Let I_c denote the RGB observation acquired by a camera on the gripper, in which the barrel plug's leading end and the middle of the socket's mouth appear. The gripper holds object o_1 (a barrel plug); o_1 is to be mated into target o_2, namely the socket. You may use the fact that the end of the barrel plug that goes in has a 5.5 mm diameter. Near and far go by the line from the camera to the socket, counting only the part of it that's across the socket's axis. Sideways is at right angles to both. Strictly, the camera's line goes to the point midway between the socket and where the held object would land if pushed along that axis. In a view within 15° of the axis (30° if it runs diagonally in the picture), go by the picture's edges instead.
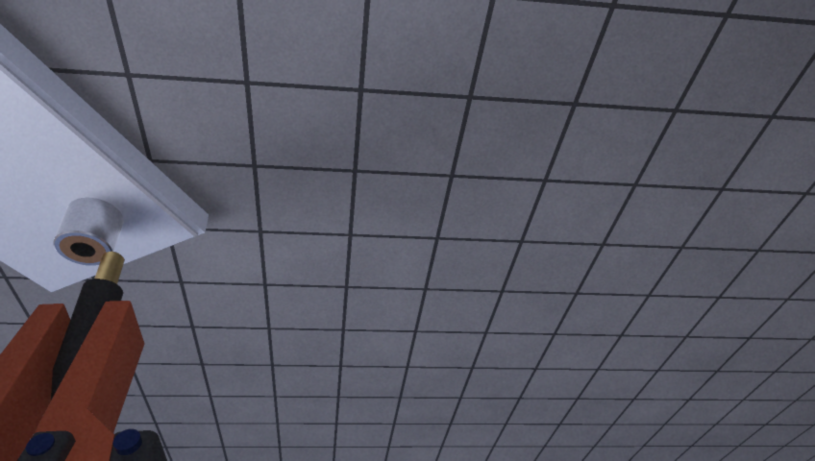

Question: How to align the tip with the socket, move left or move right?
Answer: left
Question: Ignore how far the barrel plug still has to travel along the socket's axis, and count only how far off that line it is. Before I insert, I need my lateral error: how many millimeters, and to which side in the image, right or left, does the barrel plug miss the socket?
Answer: 7.5 mm, right
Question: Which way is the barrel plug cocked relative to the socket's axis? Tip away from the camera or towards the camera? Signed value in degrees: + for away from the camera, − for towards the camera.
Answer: 0
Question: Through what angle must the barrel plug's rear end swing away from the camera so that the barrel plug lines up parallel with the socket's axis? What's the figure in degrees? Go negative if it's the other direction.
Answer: 0
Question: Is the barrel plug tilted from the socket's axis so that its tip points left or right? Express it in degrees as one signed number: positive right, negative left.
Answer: 0
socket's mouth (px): (83, 249)
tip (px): (114, 255)
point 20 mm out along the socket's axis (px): (59, 314)
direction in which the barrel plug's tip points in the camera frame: [-0.05, -0.75, 0.66]
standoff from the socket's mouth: 1.2 mm
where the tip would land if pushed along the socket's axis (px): (115, 252)
